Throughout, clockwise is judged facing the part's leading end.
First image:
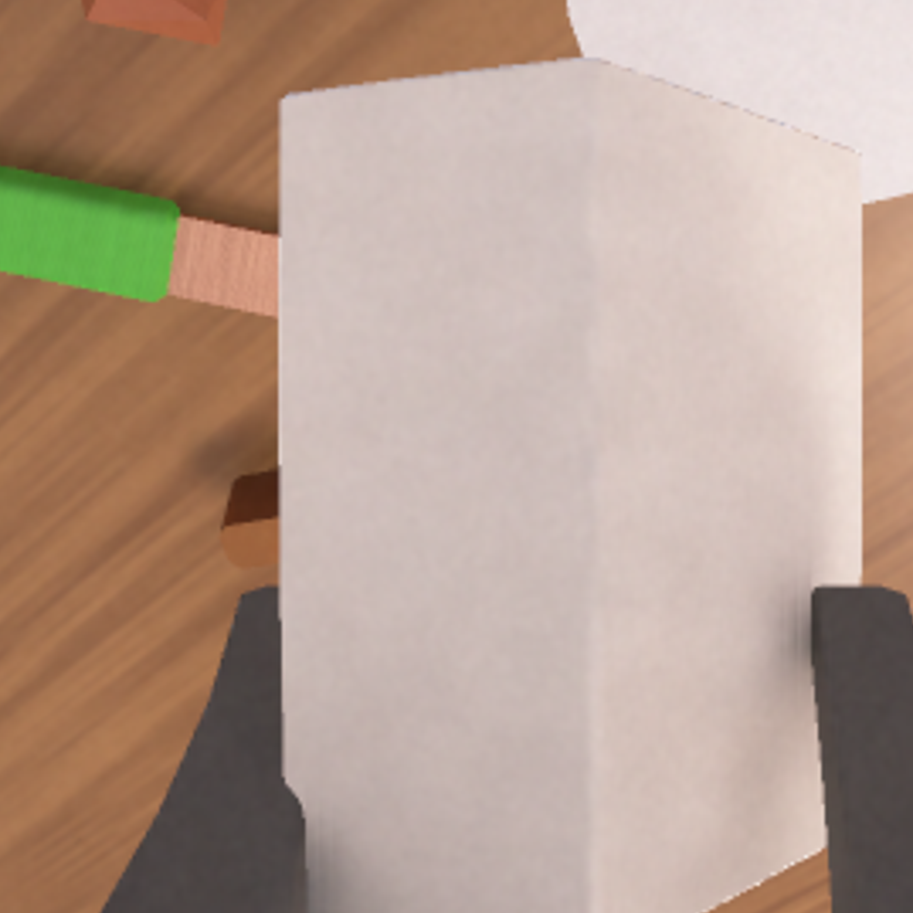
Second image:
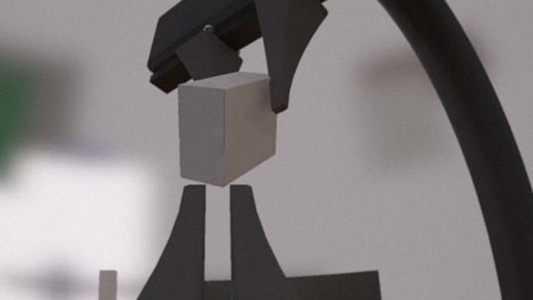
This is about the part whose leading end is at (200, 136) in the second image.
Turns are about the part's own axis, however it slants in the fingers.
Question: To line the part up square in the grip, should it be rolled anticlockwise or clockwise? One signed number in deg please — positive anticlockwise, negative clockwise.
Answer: +30

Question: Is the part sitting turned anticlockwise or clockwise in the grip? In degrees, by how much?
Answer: clockwise, 30°
